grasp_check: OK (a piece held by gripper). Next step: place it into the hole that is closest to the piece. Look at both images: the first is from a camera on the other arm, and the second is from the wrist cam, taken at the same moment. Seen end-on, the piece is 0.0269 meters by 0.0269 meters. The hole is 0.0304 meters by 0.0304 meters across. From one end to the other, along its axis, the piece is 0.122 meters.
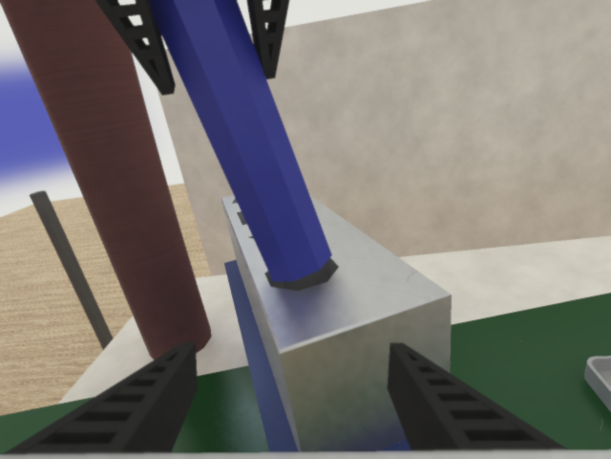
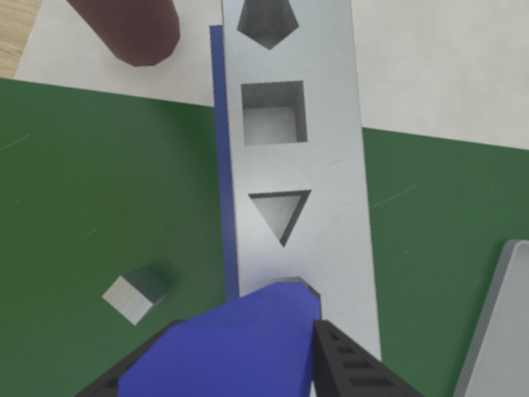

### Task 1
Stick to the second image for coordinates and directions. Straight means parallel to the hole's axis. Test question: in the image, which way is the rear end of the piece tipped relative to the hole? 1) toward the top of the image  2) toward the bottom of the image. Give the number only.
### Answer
1
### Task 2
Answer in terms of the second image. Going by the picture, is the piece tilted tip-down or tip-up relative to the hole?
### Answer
tip-down
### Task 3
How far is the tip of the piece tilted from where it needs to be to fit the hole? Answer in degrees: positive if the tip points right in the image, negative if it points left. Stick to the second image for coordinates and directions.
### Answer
+10.9°
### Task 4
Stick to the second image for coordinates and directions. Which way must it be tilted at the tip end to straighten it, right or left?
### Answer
left
